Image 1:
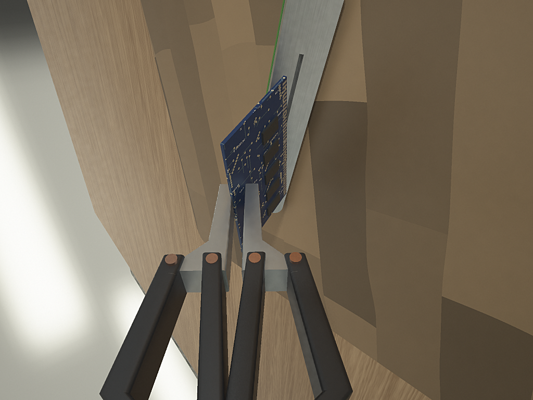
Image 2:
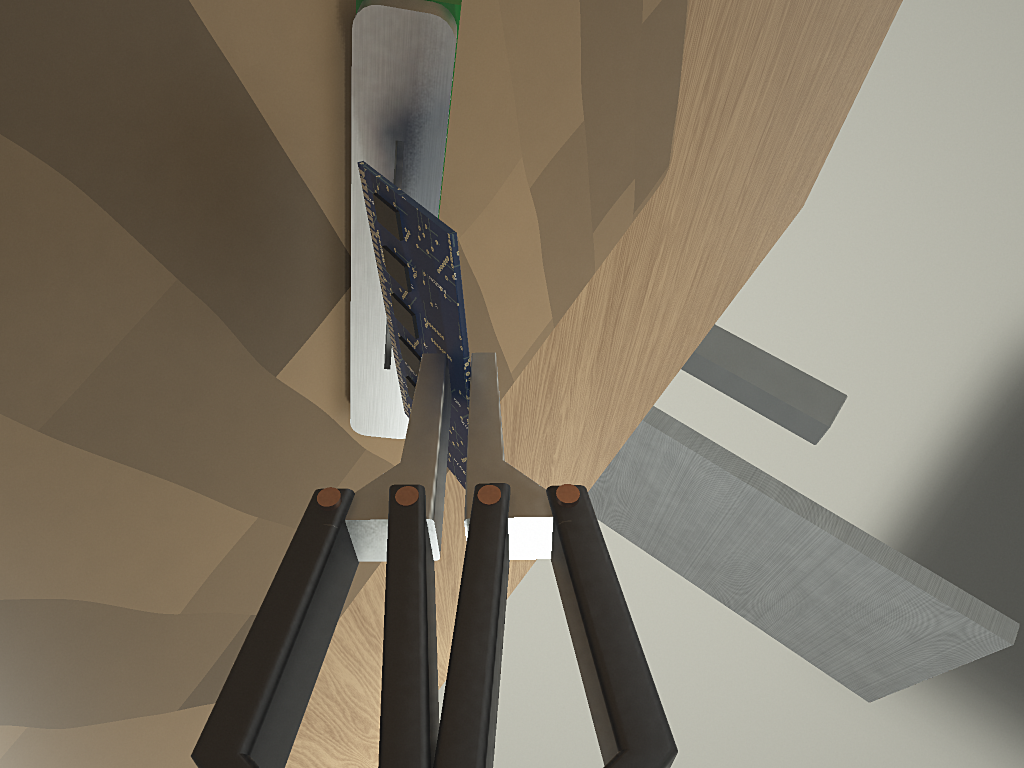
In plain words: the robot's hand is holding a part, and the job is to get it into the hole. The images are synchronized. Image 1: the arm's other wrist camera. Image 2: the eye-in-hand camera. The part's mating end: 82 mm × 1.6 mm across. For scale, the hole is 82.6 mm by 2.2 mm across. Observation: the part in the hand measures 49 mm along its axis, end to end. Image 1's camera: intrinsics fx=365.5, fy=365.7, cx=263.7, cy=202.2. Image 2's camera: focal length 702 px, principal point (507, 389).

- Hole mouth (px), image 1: (284, 126)
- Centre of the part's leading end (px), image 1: (285, 143)
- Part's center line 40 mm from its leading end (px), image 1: (244, 196)
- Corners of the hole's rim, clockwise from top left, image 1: (298, 56), (303, 57), (273, 178), (269, 178)
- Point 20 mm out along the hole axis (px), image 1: (285, 148)
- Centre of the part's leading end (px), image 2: (386, 302)
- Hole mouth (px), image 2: (392, 270)
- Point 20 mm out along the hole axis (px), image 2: (385, 313)
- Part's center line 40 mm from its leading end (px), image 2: (453, 374)
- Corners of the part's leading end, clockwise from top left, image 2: (358, 169), (364, 167), (408, 406), (403, 408)
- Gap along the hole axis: 15.5 mm
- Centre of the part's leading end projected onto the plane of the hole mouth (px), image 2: (392, 270)
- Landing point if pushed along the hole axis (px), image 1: (284, 126)

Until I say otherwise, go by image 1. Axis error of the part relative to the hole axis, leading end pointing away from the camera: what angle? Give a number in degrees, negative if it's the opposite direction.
-4

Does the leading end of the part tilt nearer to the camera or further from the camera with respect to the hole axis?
Nearer

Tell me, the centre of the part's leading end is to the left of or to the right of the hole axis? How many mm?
Right, 0.1 mm

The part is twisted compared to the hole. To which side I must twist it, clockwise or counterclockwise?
Clockwise

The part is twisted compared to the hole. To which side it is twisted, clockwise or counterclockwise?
Counterclockwise

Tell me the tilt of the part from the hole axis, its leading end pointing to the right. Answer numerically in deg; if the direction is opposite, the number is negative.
32

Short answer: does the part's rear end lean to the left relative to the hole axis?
Yes

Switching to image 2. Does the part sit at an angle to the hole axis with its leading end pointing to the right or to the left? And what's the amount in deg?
Left, 28°

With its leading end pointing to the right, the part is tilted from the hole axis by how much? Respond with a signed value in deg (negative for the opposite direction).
-28
